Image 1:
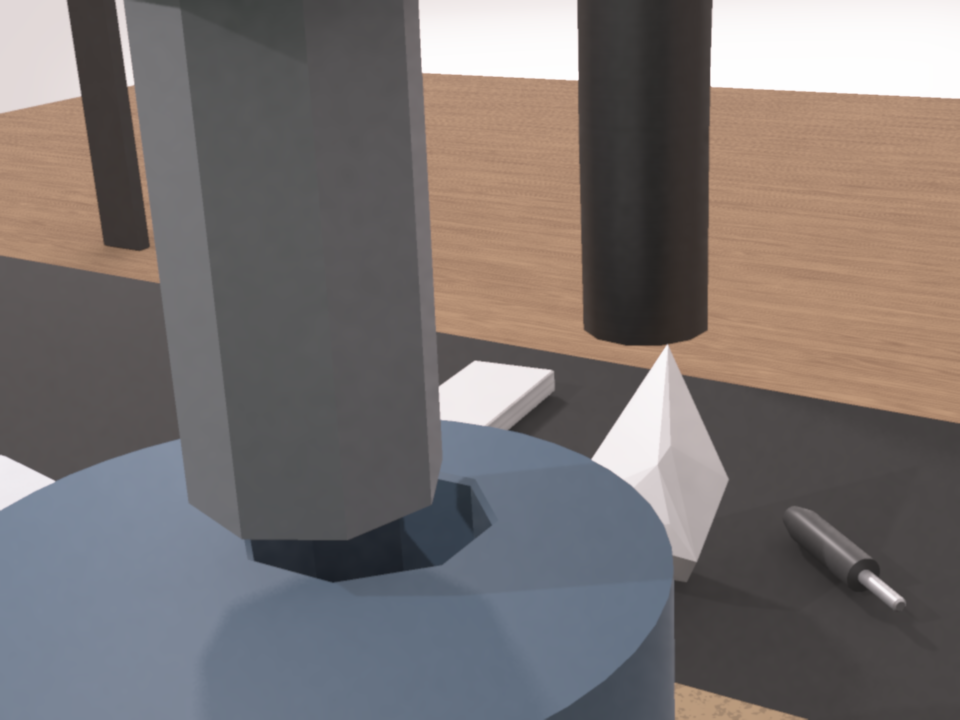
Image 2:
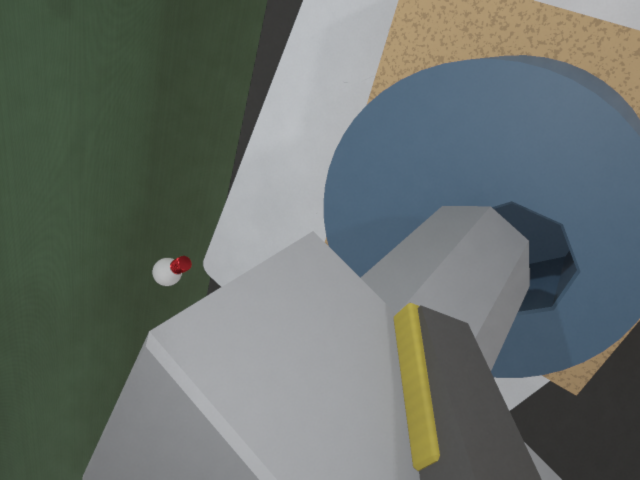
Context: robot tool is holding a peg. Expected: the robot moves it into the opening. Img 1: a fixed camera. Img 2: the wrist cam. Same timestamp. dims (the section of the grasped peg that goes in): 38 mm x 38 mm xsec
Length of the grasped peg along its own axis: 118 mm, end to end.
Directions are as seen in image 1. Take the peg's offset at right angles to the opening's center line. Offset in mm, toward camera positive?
8.9 mm
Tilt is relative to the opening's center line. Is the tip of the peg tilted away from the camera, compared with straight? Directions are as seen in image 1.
Yes
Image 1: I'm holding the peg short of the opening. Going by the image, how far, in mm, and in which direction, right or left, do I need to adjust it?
7.2 mm, right
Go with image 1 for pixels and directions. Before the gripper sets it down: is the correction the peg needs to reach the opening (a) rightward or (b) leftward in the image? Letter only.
a
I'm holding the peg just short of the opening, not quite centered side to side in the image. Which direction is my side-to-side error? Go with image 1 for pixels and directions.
Leftward.
